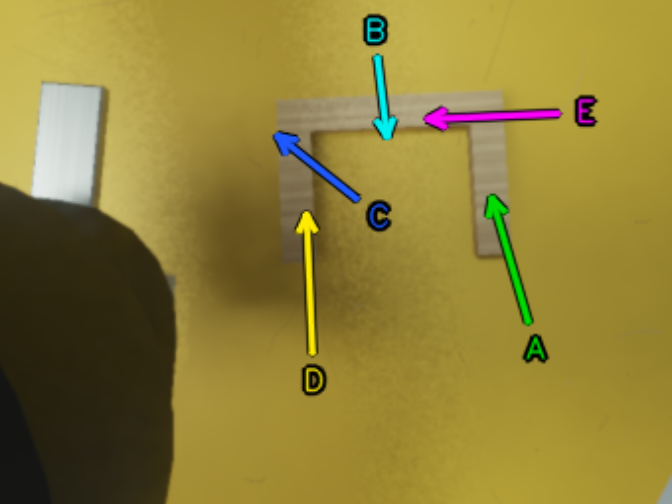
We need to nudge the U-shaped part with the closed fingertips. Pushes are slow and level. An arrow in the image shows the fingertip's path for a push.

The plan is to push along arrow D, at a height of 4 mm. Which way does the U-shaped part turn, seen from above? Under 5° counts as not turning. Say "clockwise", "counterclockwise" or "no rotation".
clockwise
